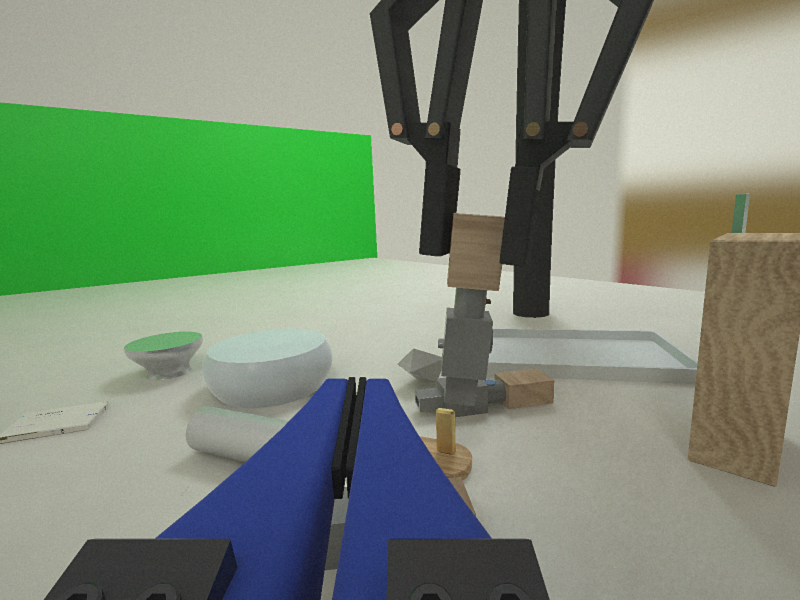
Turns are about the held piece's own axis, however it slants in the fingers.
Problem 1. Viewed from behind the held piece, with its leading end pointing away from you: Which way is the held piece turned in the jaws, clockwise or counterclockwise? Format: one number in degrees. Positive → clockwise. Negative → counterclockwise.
-17

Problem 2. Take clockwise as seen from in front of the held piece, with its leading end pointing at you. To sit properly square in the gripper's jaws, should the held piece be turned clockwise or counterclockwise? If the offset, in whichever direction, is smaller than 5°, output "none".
Counterclockwise

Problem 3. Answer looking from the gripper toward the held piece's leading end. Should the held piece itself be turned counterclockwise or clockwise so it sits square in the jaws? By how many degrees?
Clockwise, 17°

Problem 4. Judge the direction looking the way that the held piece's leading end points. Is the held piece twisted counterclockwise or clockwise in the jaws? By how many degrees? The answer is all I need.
Counterclockwise, 17°
